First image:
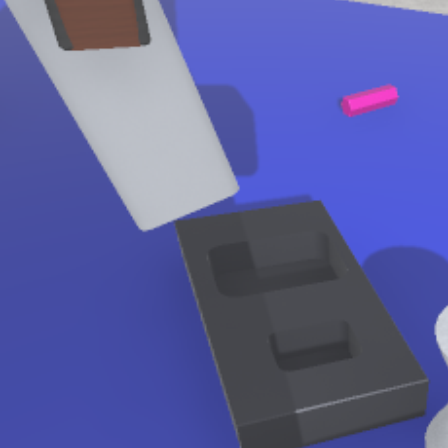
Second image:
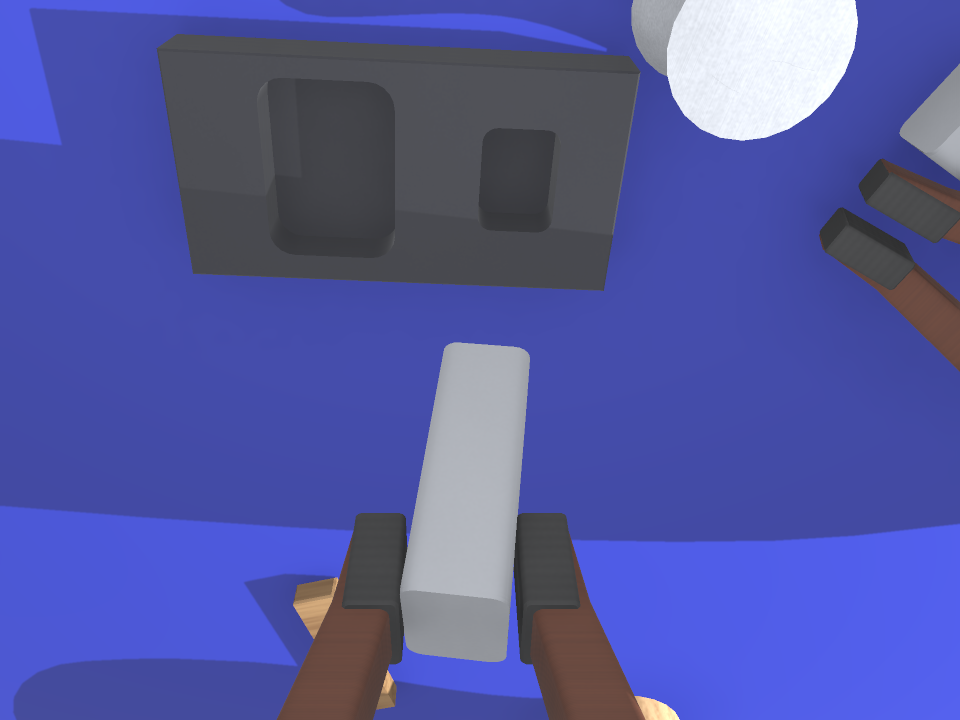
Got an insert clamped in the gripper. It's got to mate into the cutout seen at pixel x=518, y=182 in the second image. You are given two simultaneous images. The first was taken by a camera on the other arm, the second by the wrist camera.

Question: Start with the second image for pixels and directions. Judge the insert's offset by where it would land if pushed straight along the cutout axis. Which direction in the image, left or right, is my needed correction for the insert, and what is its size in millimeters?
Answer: Right, 11.8 mm
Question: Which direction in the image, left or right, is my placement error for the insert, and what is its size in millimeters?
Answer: Left, 11.8 mm
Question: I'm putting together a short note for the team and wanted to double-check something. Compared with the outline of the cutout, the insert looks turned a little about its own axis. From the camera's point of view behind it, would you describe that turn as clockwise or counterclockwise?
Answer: Counterclockwise
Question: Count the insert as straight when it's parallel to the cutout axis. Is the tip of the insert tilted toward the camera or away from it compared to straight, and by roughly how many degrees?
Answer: Toward the camera, 13.0°
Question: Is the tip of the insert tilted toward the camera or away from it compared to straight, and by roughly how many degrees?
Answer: Toward the camera, 13.0°
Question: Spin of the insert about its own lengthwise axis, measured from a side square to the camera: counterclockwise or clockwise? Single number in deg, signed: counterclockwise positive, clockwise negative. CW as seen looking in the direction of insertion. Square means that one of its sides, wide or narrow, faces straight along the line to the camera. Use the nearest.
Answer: 4.2
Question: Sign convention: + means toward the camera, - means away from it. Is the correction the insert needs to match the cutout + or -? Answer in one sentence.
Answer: The correction is +.
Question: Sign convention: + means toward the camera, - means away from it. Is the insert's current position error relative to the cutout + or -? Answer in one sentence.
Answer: The error is -.
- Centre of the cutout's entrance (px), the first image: (314, 344)
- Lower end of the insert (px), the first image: (185, 198)
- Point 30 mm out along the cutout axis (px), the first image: (308, 260)
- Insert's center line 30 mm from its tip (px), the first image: (117, 64)
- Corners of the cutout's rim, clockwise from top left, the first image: (265, 334), (346, 317), (365, 355), (280, 373)
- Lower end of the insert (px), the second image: (486, 385)
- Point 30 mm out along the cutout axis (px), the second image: (526, 233)
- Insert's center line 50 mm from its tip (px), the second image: (458, 602)
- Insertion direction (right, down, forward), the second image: [0.00, -0.55, 0.83]
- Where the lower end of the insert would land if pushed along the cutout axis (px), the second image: (481, 280)
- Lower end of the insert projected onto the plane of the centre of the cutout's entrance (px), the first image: (219, 348)
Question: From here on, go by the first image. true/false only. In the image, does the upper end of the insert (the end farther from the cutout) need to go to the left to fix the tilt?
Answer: false
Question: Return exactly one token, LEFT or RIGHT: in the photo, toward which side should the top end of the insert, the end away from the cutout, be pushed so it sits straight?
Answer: RIGHT
